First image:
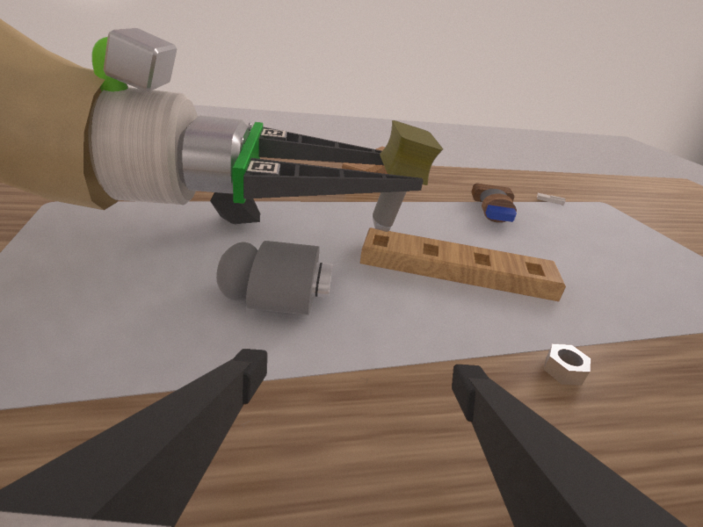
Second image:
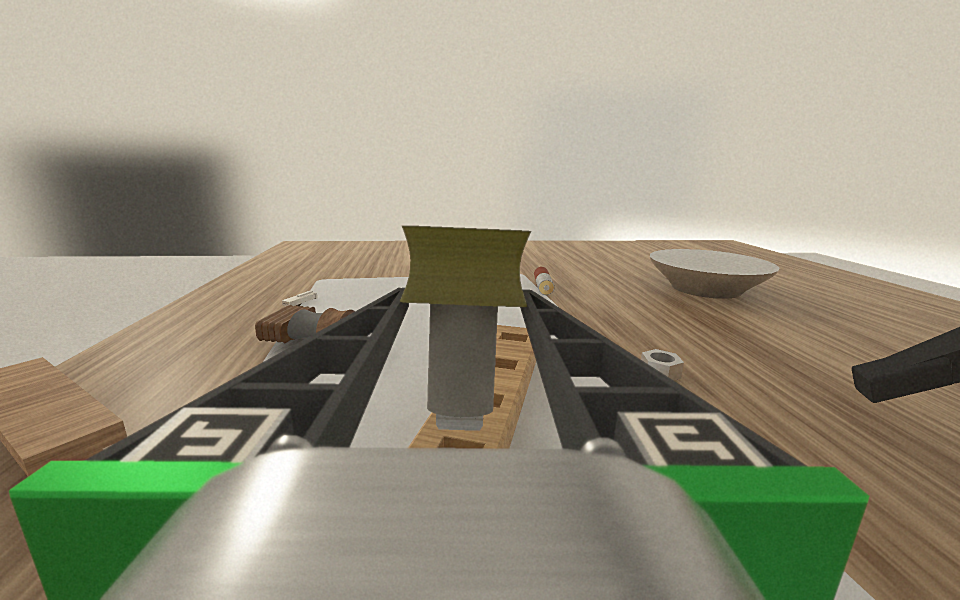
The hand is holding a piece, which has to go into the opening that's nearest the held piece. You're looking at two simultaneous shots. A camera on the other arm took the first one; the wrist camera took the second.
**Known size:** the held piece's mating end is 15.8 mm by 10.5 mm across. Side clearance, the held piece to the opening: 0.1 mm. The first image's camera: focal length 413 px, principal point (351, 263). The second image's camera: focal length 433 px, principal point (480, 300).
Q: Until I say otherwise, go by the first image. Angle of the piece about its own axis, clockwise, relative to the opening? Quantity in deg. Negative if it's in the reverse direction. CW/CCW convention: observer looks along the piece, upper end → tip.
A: -15
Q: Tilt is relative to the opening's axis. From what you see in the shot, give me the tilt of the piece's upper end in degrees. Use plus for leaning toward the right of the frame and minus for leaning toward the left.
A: 12°
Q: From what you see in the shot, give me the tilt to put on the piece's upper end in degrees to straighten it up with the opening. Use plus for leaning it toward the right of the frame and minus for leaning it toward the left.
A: -12°
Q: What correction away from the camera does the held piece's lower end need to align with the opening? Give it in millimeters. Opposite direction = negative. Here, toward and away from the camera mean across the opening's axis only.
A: 0.4
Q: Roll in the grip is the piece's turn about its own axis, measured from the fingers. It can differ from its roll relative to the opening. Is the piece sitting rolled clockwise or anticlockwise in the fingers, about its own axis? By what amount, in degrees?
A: 0°
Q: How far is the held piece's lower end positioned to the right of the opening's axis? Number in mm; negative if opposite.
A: -2.2
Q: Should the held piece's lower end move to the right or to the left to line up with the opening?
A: right
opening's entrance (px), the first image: (380, 240)
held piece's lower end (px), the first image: (379, 225)
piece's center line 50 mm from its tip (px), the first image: (406, 159)
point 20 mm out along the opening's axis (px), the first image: (384, 215)
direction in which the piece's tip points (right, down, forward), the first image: [-0.31, 0.80, 0.51]
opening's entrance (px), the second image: (459, 448)
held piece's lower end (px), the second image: (459, 424)
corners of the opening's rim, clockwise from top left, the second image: (443, 436), (485, 443), (477, 462), (433, 453)
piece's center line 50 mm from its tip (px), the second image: (465, 281)
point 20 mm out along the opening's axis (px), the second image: (460, 400)
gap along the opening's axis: 11.6 mm
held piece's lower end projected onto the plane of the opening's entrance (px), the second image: (459, 452)
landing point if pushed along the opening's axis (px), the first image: (377, 240)
